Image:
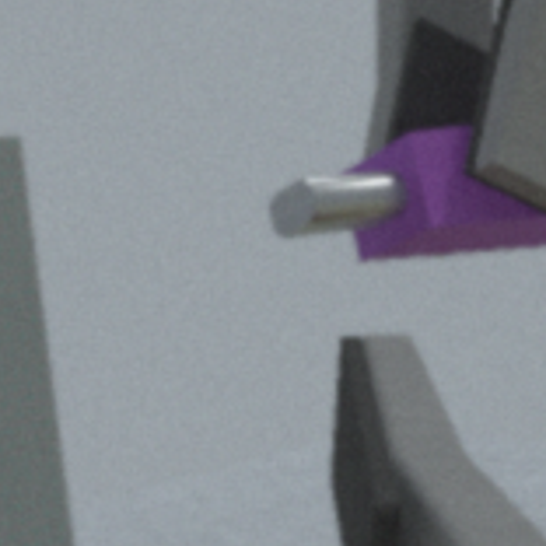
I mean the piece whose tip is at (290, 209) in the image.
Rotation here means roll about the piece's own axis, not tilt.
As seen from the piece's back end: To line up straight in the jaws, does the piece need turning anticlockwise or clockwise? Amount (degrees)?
4° anticlockwise
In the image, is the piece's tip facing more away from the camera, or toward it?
toward
